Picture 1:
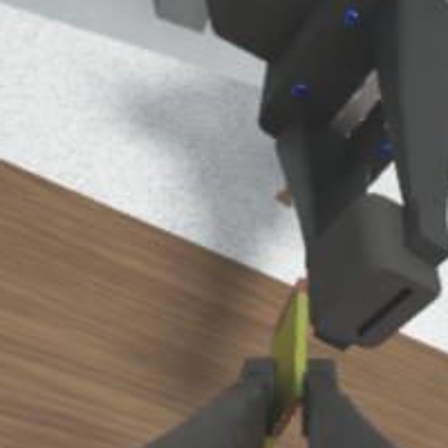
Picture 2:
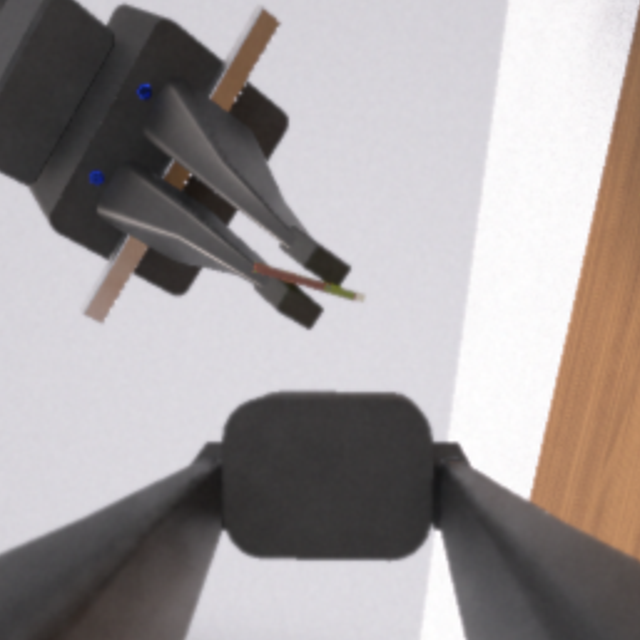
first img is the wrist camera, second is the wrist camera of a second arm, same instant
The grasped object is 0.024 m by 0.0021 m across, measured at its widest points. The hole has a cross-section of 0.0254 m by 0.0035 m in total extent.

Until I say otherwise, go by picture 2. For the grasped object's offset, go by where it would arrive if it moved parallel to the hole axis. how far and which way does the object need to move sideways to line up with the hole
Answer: 8.3 mm right
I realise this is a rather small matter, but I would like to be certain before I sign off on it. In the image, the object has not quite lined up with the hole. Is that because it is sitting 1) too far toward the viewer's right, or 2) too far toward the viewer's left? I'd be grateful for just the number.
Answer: 2
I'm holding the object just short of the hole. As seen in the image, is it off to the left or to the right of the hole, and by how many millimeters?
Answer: To the left, 8.3 mm
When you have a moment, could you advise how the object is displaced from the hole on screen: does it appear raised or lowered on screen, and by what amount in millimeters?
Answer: Raised, 39.9 mm
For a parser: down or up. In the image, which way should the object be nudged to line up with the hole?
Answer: down
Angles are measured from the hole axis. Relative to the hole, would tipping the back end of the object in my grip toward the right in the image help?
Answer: No
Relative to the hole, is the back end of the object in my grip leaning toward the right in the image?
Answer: Yes
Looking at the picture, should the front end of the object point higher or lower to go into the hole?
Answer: higher
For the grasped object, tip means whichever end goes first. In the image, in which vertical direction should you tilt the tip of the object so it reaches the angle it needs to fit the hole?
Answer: Up
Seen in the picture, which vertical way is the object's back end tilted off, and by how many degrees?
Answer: Up, 4°
